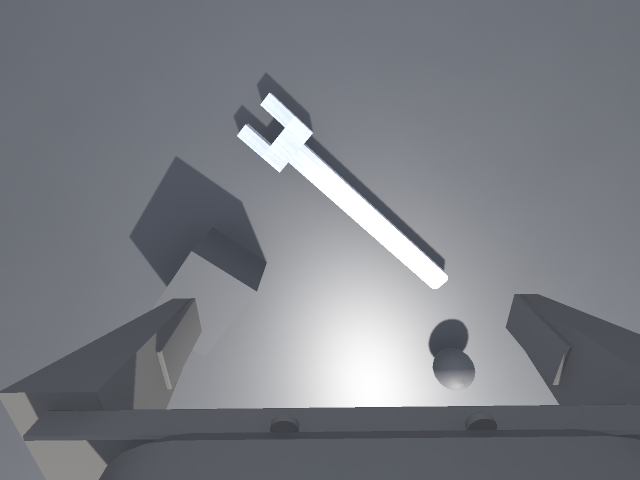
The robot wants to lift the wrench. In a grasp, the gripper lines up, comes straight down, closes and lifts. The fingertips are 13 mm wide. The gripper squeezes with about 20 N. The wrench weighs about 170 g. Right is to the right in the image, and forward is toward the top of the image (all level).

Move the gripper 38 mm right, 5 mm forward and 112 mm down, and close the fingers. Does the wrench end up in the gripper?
Yes.

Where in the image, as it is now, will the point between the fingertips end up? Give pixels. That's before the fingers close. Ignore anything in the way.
(395, 201)
